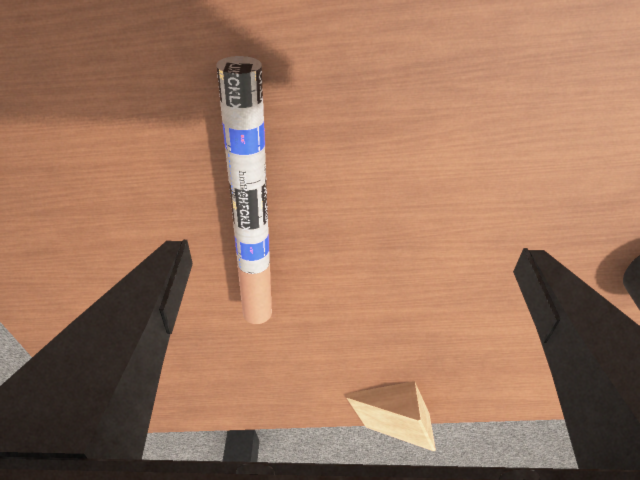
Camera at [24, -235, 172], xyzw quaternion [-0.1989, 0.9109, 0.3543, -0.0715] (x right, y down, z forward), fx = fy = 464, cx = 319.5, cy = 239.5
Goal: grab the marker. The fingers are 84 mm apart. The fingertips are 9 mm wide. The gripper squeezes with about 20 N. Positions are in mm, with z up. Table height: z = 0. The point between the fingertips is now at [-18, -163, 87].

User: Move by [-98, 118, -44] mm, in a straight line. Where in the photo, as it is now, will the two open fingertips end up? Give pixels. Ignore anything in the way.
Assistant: [333, 394] and [488, 397]

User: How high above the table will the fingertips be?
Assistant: 43 mm

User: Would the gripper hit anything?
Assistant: No.

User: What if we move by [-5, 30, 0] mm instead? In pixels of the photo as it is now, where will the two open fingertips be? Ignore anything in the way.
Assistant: [182, 321] and [462, 328]
